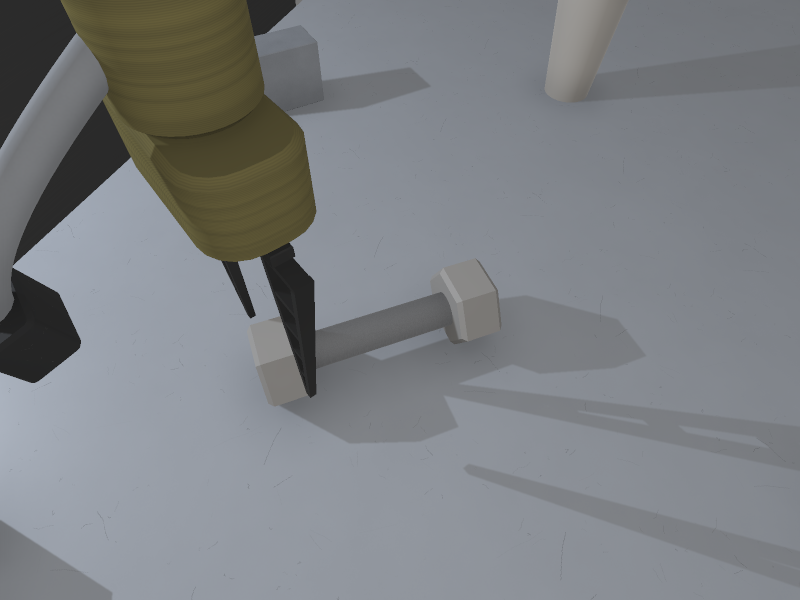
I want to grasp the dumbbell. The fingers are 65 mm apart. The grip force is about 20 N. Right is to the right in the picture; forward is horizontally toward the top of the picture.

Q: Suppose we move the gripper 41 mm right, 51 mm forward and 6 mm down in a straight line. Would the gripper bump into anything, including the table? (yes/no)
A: no
